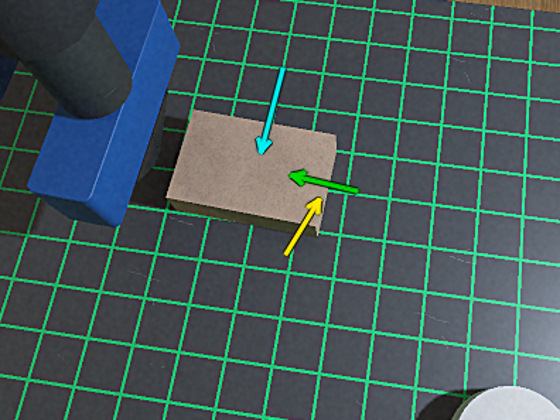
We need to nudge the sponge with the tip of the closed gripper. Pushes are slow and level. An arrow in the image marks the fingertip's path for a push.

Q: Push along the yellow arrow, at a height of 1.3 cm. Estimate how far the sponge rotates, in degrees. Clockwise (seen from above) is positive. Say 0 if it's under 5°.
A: -29
